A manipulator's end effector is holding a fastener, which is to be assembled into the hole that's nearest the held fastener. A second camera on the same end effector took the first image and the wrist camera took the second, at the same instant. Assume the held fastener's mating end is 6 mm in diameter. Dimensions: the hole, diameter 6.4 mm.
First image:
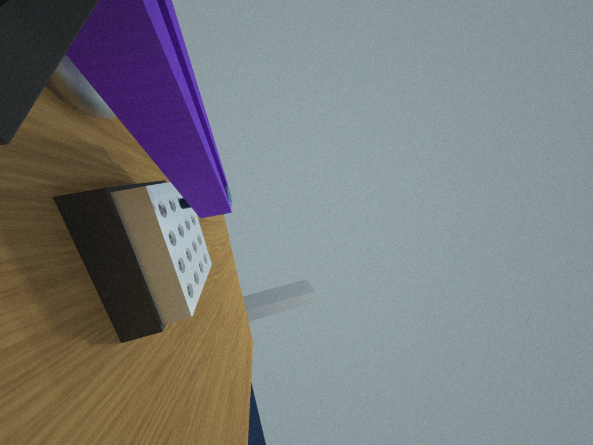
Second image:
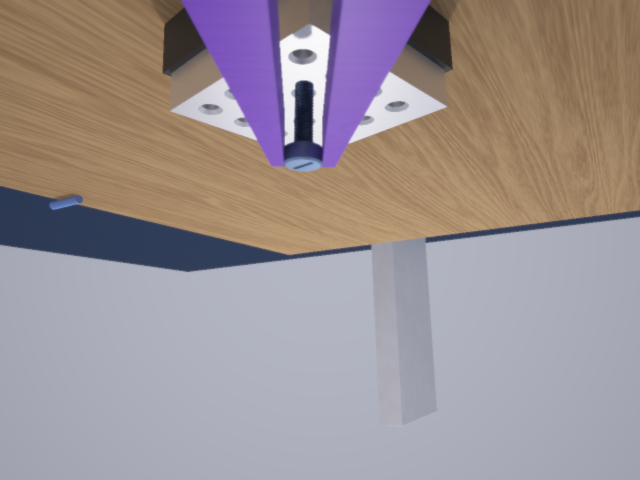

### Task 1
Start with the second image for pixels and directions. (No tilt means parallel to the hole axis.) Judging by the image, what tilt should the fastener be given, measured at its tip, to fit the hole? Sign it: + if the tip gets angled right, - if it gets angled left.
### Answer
-2.0°
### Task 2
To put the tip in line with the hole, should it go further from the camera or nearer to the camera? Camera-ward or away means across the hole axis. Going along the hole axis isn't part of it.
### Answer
Further
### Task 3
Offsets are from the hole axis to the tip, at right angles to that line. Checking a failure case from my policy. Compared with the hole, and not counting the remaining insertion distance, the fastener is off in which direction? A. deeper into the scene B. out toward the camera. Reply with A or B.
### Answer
B
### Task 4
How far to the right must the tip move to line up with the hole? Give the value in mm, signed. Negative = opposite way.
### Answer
0
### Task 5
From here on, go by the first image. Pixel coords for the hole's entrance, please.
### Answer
(162, 209)
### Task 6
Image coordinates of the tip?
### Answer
(181, 203)
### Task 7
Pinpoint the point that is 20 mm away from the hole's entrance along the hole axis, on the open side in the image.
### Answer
(201, 201)
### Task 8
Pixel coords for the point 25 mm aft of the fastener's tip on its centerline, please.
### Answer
(228, 195)
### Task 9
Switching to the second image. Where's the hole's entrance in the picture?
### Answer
(302, 56)
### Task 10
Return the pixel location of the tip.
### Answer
(304, 84)
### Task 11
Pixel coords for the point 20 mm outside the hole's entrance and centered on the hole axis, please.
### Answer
(303, 117)
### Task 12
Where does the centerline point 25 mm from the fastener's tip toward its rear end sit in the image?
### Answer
(303, 163)
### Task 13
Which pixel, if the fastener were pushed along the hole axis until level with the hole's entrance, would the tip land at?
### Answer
(303, 54)
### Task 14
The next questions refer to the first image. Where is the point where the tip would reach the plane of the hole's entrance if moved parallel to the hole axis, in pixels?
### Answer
(161, 207)
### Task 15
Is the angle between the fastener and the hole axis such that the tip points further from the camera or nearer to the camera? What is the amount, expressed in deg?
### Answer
Further, 1.2°
